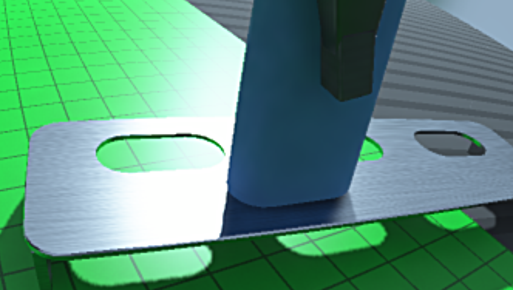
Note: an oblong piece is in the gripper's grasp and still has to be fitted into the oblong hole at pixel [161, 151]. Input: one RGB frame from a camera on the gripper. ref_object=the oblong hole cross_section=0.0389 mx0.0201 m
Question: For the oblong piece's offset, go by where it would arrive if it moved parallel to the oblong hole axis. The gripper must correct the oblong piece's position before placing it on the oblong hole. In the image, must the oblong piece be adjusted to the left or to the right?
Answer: To the left
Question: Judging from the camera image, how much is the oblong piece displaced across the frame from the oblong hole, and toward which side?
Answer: 38.0 mm toward the right
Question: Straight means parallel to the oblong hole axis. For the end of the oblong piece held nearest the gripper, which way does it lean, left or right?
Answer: left
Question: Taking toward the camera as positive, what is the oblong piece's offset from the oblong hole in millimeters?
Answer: 5.5 mm
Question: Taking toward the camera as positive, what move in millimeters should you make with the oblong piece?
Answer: -5.5 mm
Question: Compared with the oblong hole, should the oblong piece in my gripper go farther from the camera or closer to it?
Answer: It should go farther from the camera.
